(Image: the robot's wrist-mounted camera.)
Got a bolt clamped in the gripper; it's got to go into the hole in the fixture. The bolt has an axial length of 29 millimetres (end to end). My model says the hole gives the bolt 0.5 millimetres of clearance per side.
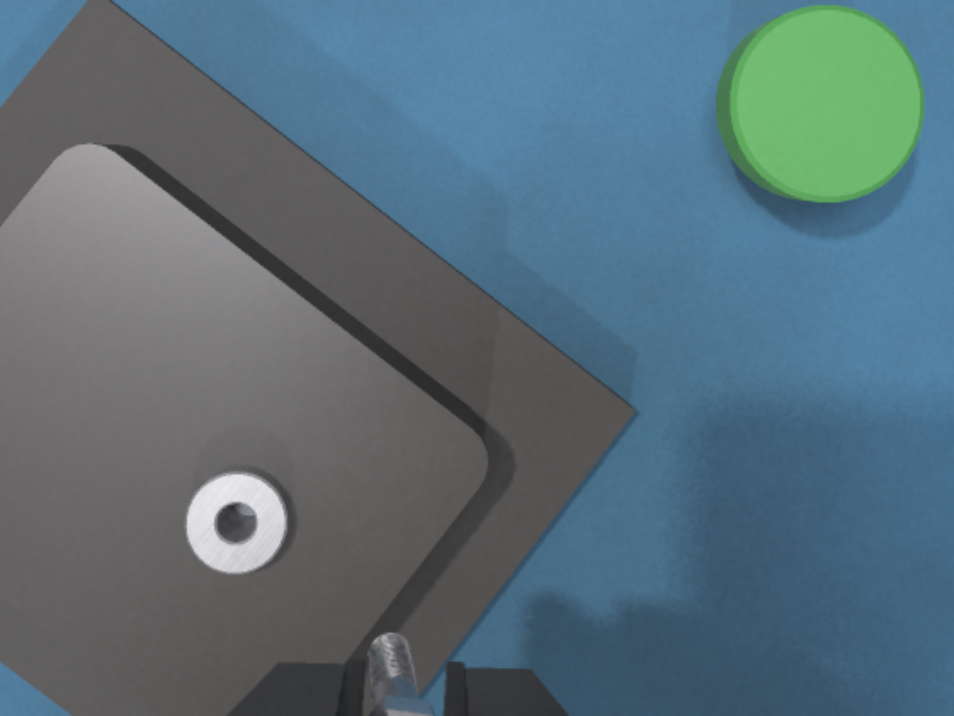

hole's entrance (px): (235, 523)
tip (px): (390, 653)
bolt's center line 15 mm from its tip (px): (395, 700)
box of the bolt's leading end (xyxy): [368, 632, 411, 674]
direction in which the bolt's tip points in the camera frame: [-0.15, 0.04, 0.99]
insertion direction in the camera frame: [-0.08, 0.04, 1.00]
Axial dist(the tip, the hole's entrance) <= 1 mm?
no
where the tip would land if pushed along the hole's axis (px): (402, 517)
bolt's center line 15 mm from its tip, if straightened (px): (385, 701)
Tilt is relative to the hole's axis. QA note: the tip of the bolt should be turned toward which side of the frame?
Right
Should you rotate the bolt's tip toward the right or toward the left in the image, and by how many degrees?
Toward the right, 4°
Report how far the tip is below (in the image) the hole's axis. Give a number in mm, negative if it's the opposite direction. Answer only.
0
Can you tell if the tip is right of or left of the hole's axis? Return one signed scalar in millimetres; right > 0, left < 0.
+26
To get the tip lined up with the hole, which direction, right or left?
left
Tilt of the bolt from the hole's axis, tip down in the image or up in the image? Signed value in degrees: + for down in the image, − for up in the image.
0
